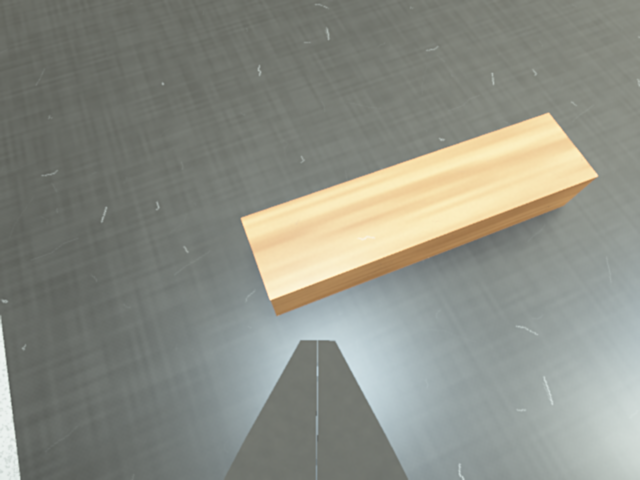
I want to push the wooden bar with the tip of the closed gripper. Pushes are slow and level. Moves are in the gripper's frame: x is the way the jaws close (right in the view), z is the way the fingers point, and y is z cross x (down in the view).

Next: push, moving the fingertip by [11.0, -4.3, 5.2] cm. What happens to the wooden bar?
It slides along with almost no turn.

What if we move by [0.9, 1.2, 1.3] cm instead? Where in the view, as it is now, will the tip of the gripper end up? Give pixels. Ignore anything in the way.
[341, 352]

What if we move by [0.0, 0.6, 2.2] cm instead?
[317, 325]

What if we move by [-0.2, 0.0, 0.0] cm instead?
[310, 353]

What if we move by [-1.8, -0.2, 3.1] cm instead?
[273, 296]

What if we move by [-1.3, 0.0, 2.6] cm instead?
[284, 307]
